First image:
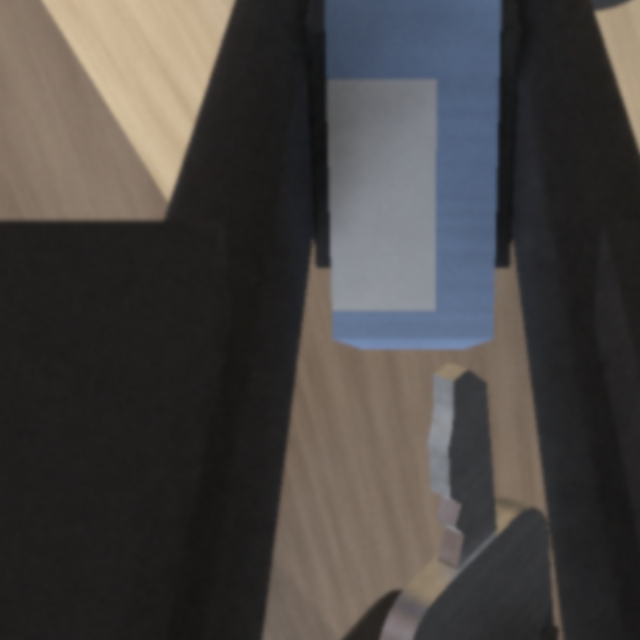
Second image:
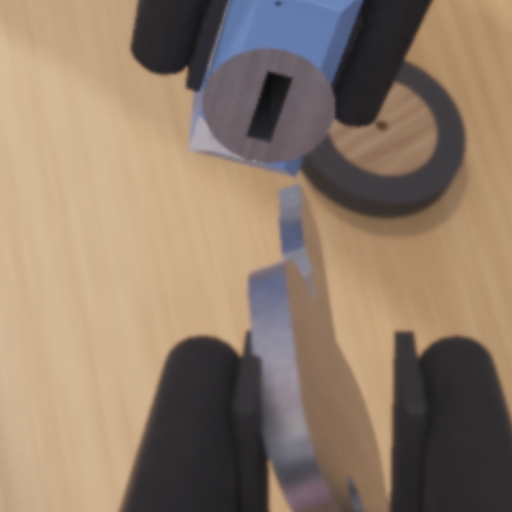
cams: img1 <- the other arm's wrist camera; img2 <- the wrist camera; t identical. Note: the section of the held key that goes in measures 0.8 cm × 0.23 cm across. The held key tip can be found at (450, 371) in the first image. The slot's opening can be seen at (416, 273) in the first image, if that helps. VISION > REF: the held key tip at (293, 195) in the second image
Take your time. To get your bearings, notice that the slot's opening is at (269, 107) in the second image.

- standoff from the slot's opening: 11.3 mm
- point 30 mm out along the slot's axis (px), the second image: (268, 296)
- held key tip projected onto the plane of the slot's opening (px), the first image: (451, 262)
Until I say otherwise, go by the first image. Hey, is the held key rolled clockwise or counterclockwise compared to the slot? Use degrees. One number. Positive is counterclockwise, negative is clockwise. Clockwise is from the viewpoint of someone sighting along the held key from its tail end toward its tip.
38
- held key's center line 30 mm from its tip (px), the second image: (324, 415)
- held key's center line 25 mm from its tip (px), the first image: (468, 589)
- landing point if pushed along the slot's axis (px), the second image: (292, 131)
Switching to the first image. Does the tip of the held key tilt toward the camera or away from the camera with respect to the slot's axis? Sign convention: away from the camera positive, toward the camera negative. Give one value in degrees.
0
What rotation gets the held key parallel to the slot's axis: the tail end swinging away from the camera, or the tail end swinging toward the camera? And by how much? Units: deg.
0°
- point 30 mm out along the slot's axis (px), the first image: (416, 552)
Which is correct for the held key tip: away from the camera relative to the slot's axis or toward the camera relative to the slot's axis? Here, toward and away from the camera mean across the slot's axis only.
away
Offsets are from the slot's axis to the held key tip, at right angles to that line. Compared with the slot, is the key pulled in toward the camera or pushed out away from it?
Pushed out
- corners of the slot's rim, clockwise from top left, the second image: (267, 70), (293, 77), (270, 143), (245, 136)
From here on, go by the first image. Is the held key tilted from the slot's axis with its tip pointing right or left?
left
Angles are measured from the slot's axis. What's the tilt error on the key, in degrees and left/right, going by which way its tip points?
5° left
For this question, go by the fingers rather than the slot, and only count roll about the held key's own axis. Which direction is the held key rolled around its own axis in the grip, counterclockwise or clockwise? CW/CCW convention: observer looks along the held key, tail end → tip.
counterclockwise
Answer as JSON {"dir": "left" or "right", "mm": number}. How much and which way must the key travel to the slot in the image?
{"dir": "left", "mm": 3.1}
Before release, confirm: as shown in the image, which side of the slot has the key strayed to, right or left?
Right
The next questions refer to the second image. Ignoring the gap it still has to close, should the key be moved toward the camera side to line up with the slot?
Yes
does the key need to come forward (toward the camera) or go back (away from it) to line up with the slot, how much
forward, 2.9 mm
